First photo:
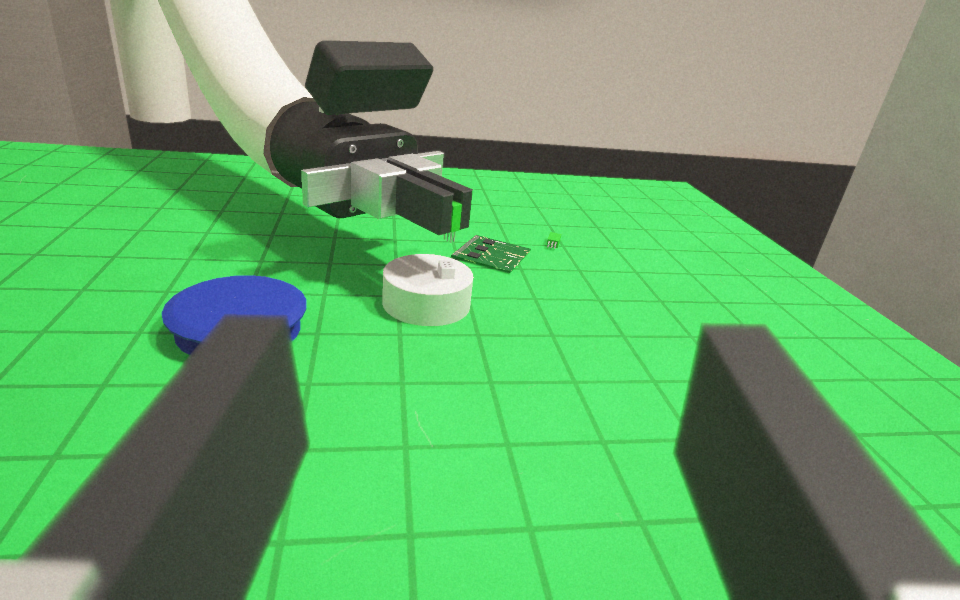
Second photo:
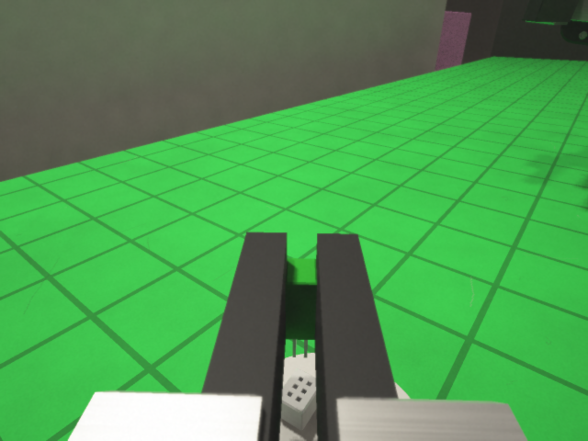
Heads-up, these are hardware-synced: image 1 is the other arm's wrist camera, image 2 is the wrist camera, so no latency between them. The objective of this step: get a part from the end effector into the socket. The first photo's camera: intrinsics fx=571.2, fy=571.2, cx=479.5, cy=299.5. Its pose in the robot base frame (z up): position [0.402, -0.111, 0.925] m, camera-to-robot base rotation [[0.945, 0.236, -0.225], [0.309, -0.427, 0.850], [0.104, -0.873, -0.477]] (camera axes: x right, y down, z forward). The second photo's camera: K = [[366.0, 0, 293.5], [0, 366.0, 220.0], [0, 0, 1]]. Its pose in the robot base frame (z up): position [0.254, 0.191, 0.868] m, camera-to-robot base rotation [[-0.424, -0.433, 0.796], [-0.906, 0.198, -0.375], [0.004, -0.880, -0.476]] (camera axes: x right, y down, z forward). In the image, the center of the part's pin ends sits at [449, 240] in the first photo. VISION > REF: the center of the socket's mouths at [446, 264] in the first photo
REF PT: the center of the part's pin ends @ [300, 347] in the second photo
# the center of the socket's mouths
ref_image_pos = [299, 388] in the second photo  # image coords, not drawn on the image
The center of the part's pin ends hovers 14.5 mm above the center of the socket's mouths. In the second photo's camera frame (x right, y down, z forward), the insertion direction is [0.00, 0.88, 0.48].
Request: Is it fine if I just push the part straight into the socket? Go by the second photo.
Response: Not yet. Roll the part 31° clockwise, as seen from its tail end. Then guide it straight in.
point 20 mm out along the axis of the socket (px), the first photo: [449, 231]
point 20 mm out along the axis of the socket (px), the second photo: [300, 329]
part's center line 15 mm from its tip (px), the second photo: [300, 296]
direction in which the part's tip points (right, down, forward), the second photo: [0.00, 0.88, 0.48]
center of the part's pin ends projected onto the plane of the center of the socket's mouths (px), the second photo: [299, 388]
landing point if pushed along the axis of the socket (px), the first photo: [447, 264]
